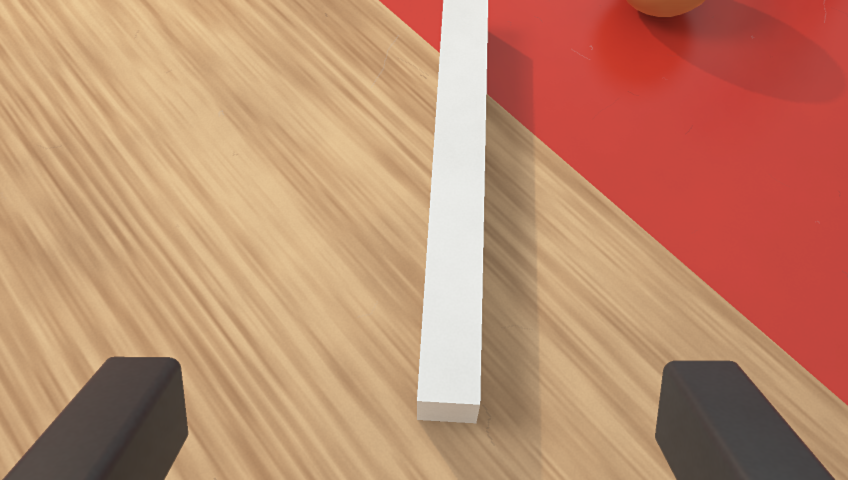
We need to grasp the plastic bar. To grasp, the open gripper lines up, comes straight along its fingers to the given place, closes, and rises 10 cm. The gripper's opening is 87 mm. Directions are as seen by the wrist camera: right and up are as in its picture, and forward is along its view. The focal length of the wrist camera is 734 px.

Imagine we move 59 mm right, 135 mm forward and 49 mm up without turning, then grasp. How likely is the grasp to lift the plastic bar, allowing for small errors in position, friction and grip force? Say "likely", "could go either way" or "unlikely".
unlikely

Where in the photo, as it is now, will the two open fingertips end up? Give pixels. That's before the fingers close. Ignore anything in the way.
[465, 187] and [701, 188]

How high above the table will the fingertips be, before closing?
18 mm
